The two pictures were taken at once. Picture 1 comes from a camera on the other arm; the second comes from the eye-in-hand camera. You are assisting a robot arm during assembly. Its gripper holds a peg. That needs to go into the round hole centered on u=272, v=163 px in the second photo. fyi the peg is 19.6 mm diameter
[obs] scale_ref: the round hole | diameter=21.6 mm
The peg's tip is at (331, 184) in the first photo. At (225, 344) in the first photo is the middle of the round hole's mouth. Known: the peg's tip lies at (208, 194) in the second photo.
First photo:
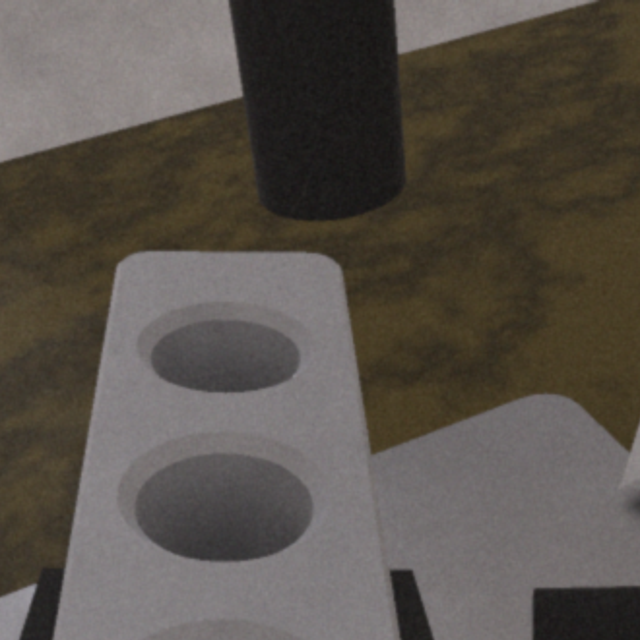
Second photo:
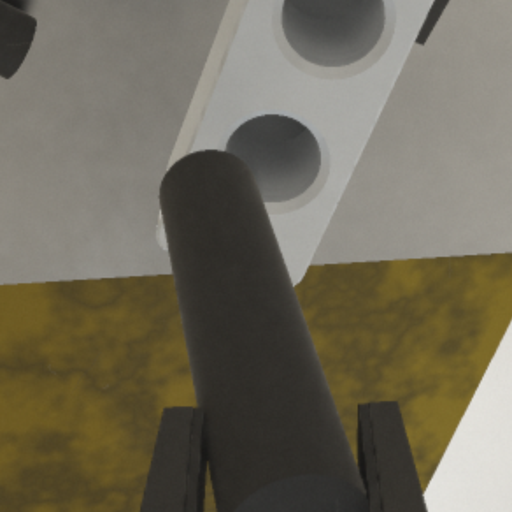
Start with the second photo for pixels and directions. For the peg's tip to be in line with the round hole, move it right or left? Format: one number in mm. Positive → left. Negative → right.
-13.1
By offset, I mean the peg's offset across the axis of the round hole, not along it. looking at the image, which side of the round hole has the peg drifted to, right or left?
left
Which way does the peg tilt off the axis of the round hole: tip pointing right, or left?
Left
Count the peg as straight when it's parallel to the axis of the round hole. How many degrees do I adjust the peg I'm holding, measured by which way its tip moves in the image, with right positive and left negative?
9.6°
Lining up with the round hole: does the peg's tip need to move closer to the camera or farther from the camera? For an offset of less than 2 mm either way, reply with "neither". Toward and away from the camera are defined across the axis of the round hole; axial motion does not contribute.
Farther
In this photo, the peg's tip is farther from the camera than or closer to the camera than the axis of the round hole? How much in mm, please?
Closer, 4.4 mm
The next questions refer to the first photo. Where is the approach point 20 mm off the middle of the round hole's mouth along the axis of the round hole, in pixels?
(226, 215)
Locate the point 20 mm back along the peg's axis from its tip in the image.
(315, 34)
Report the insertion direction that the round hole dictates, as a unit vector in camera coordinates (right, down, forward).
[-0.02, 0.81, 0.59]
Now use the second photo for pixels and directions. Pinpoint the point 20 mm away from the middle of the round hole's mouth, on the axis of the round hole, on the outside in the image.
(273, 206)
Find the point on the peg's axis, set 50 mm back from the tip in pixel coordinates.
(247, 338)
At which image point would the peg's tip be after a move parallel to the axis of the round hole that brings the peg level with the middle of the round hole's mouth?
(213, 142)
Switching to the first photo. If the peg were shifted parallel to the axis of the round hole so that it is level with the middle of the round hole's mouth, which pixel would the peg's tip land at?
(322, 345)
